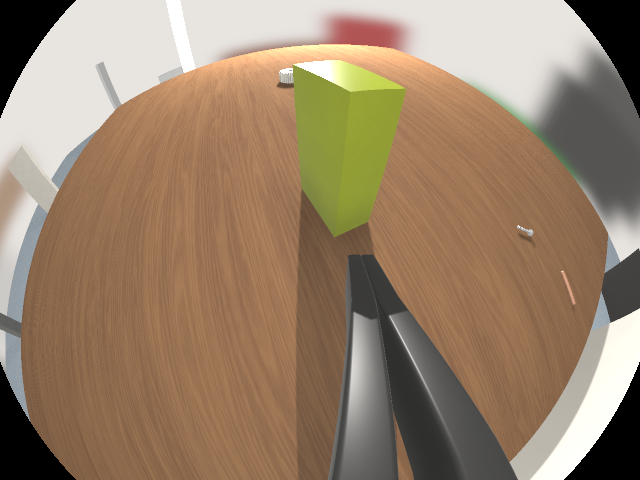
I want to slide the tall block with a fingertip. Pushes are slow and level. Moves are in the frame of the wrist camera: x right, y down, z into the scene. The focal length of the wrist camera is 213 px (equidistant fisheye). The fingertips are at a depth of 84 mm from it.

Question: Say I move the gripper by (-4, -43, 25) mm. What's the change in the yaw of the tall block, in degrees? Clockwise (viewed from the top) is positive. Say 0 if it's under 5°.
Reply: 0

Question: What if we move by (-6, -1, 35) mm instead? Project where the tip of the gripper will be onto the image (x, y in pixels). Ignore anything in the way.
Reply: (336, 262)
